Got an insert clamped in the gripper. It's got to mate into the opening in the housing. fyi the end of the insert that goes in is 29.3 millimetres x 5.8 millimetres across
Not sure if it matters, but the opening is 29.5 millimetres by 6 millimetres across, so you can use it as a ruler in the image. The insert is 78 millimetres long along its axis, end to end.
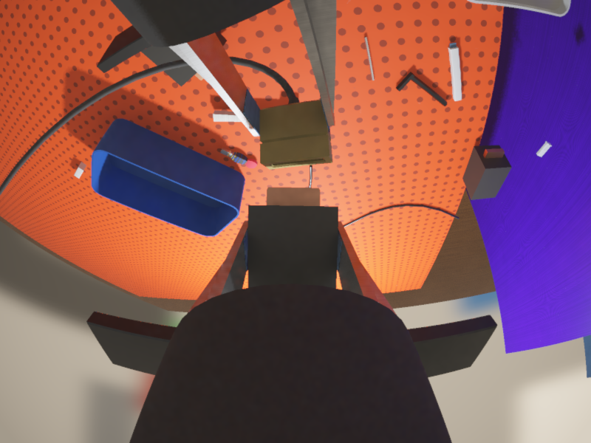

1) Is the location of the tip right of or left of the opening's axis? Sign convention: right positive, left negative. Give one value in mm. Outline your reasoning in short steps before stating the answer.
Tip at (293, 187), opening at (297, 163)
Gap along the axis ≈ 13.9 mm
Pushed straight in, it lands at (292, 163)
Its miss has a component of 5.0 px left
Scale that way ≈ 1.78 px/mm
Offset = 5.0 / 1.78 = 2.8 mm
Answer: -2.8

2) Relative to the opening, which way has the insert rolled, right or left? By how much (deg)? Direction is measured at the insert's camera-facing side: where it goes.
Right, 15°

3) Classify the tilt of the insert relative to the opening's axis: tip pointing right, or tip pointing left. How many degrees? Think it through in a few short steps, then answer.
Tip at (293, 187)
50 mm back along its center line: (292, 277)
If it were straight, that would be at (297, 278)
The difference has a component of 5.5 px left
At about 1.8 px/mm, that's 5.5 / 1.8 = 3.1 mm
Its back end leans asin(3.1 / 50) = 4° that way, so its tip points right
Answer: Right, 4°

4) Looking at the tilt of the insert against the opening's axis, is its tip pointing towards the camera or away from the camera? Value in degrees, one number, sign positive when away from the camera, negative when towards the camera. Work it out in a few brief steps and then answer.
If it were straight, the insert would be seen about 80° from end-on
It's seen about 83° from end-on
Its back end leans 83 - 80 = 3° away from the camera, so its tip points towards the camera
Answer: -3

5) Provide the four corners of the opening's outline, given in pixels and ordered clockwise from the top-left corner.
(270, 164), (322, 159), (324, 161), (274, 167)

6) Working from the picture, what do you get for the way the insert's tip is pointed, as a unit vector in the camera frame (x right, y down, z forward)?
[0.02, -1.00, 0.01]
